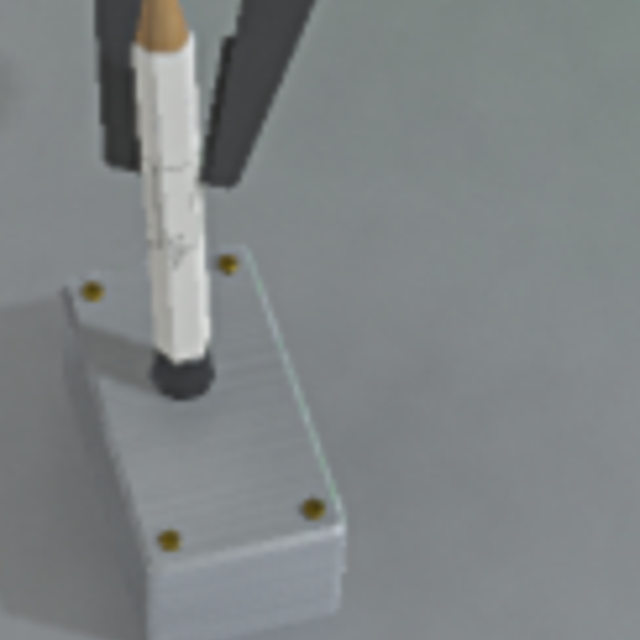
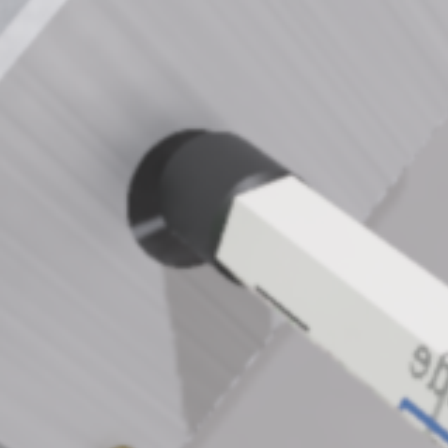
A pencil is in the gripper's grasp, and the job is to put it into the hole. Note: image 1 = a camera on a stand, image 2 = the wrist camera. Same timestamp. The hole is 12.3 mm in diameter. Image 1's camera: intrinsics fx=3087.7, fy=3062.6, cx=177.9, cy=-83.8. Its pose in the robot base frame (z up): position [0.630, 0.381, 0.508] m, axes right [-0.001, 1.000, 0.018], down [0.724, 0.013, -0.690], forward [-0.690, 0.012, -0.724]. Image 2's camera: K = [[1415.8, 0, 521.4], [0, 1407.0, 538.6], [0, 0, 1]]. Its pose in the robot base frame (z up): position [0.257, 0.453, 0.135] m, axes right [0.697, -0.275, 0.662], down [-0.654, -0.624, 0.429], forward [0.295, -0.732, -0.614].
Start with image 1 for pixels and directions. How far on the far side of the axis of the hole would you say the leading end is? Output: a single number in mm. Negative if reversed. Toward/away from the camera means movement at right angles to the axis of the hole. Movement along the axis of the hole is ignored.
-1.7
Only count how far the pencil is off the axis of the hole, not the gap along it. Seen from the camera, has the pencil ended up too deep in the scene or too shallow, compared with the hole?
Too shallow
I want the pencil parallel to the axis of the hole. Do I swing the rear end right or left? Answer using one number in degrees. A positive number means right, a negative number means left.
4
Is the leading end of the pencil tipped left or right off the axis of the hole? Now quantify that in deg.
Right, 4 degrees
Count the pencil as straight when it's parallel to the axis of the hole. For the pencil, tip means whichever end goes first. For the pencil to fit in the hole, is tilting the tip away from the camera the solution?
Yes
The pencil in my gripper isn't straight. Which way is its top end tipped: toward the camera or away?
Away from the camera.
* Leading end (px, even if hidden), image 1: (185, 379)
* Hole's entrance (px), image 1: (182, 373)
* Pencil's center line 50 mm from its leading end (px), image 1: (173, 196)
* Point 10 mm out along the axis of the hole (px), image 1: (183, 342)
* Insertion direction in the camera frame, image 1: [-0.02, 0.69, 0.72]
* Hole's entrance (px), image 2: (191, 200)
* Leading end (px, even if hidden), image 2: (207, 185)
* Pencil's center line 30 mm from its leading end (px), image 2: (404, 337)
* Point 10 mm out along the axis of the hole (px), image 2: (254, 234)
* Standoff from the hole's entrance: 0.6 mm
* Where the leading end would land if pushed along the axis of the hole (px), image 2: (203, 183)
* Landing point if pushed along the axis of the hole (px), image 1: (185, 381)
